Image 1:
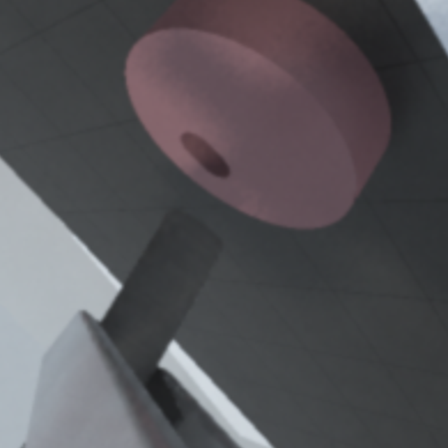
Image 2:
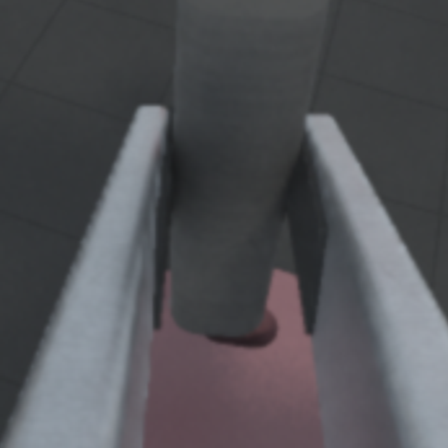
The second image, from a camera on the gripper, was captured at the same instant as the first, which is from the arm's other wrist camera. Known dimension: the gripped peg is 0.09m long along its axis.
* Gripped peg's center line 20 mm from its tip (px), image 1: (162, 287)
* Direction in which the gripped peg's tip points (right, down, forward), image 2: [-0.07, 0.72, 0.69]
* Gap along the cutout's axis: 27.0 mm
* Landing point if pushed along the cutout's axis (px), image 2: (200, 364)
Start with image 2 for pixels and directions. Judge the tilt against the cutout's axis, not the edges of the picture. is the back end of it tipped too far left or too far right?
left
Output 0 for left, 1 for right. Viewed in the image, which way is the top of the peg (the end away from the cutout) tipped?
0
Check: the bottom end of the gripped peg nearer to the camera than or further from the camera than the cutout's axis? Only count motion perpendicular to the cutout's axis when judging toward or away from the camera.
Nearer
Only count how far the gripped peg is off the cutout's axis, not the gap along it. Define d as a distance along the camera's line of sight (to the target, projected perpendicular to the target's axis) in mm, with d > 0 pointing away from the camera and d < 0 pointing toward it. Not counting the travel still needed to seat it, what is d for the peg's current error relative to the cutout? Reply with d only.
-13.9
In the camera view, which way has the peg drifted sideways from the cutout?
To the left
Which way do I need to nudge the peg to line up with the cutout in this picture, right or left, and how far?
Right, 5.4 mm
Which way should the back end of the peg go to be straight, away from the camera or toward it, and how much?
Away from the camera, 5 degrees.
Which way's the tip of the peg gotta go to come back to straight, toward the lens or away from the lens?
Toward
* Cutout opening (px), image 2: (237, 323)
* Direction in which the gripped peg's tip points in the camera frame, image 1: [0.53, -0.80, 0.29]
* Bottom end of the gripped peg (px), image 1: (195, 230)
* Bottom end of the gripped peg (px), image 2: (217, 308)
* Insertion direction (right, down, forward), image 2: [-0.16, 0.76, 0.63]
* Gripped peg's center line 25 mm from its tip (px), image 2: (224, 248)
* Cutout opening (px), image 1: (205, 155)
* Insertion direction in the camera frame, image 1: [0.61, -0.75, 0.25]
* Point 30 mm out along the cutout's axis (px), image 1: (151, 225)
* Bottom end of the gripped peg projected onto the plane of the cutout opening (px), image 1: (244, 165)
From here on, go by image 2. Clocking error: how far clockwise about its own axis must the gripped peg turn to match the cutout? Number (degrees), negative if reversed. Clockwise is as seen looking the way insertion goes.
+4
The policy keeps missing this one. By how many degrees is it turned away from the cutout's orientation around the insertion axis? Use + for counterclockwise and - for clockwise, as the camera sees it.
4°
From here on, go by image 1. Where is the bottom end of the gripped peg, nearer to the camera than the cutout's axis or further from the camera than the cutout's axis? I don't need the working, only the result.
Nearer
